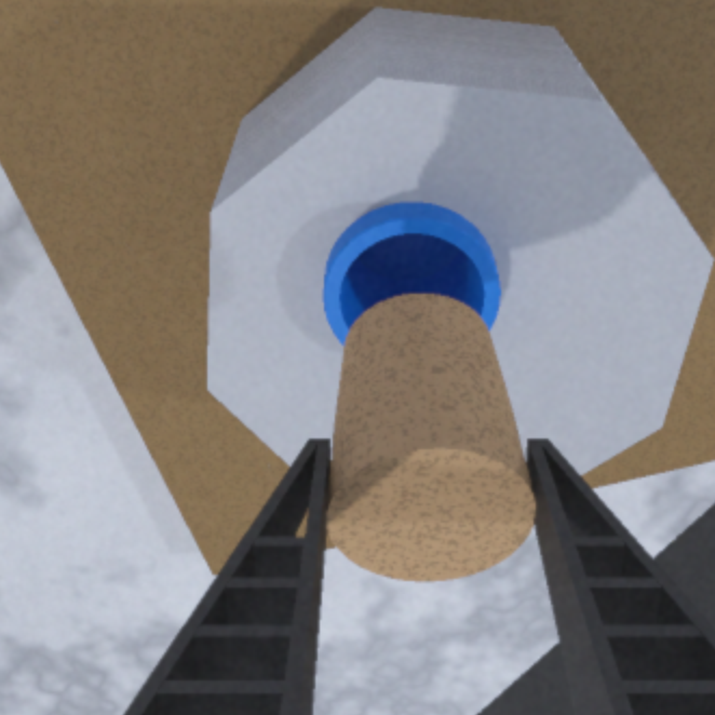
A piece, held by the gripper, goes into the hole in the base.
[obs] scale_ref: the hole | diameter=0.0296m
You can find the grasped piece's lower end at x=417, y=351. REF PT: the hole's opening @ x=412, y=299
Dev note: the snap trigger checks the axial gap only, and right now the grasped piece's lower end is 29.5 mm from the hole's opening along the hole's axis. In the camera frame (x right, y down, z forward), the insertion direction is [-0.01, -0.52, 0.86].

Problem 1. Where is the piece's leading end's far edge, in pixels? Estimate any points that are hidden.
x=421, y=403
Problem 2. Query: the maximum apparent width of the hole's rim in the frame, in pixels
145 px
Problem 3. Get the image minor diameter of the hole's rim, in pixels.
127 px
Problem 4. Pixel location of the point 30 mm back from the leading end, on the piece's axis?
x=428, y=482
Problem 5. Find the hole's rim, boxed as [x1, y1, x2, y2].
[339, 233, 484, 360]
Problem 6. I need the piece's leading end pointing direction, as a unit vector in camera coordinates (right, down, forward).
[-0.03, -0.66, 0.75]
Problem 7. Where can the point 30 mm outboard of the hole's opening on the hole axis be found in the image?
x=418, y=380
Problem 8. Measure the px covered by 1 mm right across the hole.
4.9
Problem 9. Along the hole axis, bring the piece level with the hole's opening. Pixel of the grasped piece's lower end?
x=411, y=274
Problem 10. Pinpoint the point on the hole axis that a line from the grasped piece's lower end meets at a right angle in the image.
x=418, y=378
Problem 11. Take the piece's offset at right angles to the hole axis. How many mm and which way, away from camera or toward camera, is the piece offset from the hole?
5.7 mm toward the camera.
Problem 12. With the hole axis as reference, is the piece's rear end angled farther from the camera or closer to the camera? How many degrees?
Farther, 10°
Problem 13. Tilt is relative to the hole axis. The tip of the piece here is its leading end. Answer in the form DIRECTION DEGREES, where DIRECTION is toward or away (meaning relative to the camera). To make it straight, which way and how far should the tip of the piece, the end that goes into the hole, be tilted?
away 10
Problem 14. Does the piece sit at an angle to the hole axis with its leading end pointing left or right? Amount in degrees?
0°
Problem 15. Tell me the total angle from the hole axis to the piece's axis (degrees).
10°
